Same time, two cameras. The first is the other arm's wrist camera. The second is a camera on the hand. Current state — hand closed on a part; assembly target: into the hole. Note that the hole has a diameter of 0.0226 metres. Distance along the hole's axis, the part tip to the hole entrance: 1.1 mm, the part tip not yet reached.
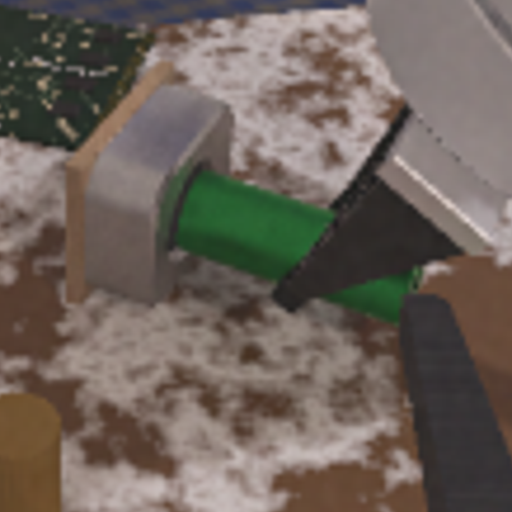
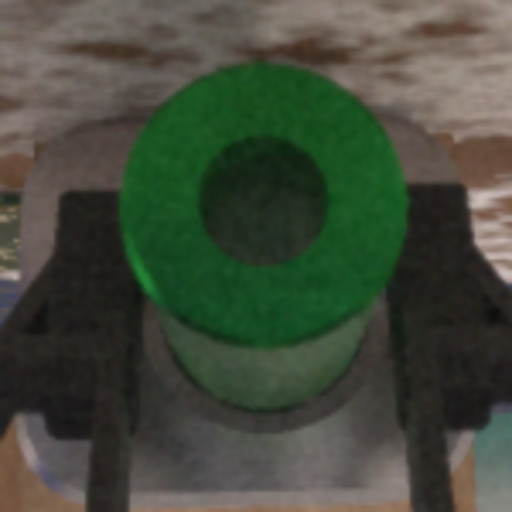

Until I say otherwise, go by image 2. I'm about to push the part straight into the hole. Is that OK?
Yes. It's lined up and straight, so guide it straight in.

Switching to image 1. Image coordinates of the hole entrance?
(190, 210)

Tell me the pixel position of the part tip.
(195, 210)

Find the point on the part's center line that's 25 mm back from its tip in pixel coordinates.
(290, 242)

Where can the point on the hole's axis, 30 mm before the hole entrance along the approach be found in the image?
(305, 249)

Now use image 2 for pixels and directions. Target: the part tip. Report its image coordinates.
(265, 303)

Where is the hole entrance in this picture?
(264, 299)

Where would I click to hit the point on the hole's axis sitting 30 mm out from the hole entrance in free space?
(263, 253)

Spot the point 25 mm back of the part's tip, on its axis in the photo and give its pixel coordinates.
(264, 267)

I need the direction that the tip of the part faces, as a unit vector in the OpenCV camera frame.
[0.01, 0.37, 0.93]

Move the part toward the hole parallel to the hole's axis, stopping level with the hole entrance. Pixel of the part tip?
(265, 305)

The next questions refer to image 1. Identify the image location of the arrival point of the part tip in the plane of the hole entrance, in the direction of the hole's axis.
(190, 208)

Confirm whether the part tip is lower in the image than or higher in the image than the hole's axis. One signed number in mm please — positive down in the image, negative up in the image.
-0.4
